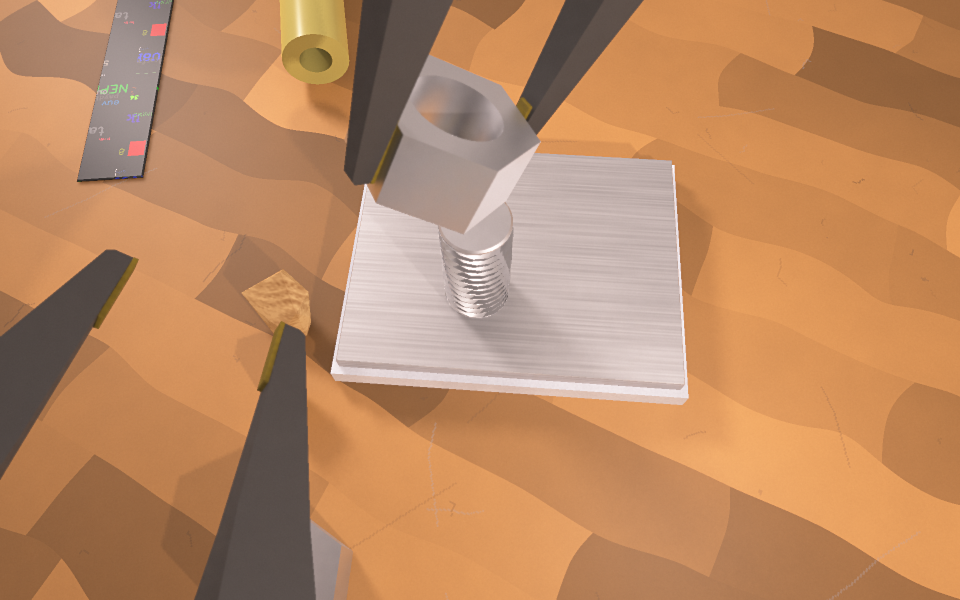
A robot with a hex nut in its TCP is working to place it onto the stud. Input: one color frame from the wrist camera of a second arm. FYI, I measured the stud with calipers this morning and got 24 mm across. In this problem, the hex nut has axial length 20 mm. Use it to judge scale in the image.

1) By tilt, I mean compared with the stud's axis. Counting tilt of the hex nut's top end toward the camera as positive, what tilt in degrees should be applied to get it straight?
15.4°
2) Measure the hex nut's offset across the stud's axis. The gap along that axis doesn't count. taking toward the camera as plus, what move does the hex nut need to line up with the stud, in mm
-5.2 mm
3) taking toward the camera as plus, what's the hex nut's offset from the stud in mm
+5.2 mm
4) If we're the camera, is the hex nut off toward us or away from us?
toward us
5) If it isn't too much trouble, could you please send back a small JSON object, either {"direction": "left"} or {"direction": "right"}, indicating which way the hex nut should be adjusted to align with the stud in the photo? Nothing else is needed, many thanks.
{"direction": "right"}
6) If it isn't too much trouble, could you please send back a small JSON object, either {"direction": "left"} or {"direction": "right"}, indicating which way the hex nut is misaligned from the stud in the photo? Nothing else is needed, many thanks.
{"direction": "left"}
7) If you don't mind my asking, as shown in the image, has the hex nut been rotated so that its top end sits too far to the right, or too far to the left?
Its top end sits 25.2° too far to the right.
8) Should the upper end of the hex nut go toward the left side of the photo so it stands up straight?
Yes
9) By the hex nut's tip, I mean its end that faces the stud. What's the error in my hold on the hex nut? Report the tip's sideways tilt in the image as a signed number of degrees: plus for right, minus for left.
-25.2°
